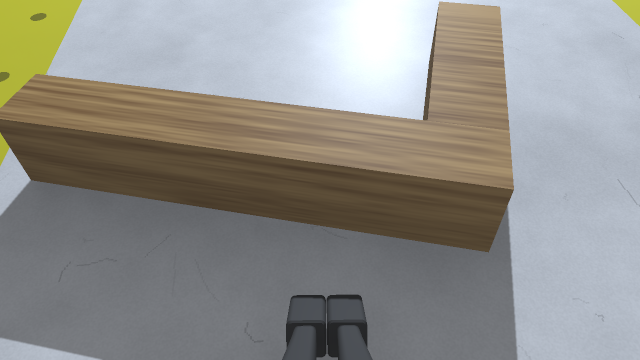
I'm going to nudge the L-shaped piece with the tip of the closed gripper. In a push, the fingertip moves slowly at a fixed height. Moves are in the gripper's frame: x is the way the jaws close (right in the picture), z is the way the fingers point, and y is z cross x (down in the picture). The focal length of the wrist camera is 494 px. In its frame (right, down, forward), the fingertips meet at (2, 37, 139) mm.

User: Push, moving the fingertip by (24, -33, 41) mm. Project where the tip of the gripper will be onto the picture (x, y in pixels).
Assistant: (393, 173)

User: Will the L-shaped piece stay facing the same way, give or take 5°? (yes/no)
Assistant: no
